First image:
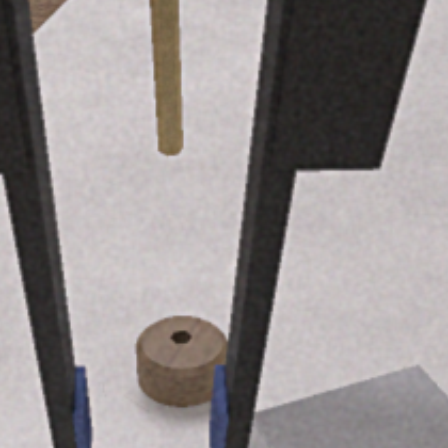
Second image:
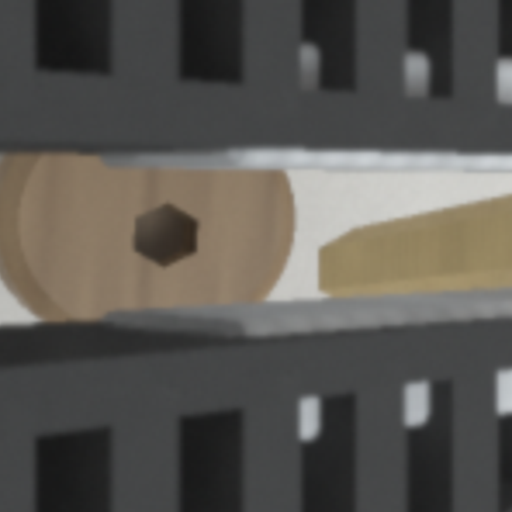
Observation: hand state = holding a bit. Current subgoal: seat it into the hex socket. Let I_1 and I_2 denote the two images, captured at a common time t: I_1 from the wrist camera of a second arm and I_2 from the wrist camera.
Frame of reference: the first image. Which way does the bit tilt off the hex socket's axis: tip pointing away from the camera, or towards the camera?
away
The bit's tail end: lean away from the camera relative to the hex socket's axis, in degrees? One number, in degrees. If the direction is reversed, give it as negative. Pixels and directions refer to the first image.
-4.0
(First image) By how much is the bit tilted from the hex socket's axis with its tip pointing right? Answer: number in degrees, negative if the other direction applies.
+1.8
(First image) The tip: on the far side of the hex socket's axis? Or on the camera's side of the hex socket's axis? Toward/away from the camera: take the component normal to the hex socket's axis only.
far side
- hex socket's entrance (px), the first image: (180, 337)
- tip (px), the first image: (170, 150)
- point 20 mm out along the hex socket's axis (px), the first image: (181, 289)
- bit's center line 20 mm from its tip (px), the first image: (167, 82)
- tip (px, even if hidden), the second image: (354, 268)
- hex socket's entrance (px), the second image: (166, 235)
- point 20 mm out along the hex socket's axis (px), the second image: (200, 238)
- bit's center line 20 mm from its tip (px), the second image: (426, 258)
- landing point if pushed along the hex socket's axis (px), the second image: (201, 248)
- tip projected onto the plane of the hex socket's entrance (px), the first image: (172, 332)
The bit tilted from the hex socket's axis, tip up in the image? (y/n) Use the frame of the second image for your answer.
no
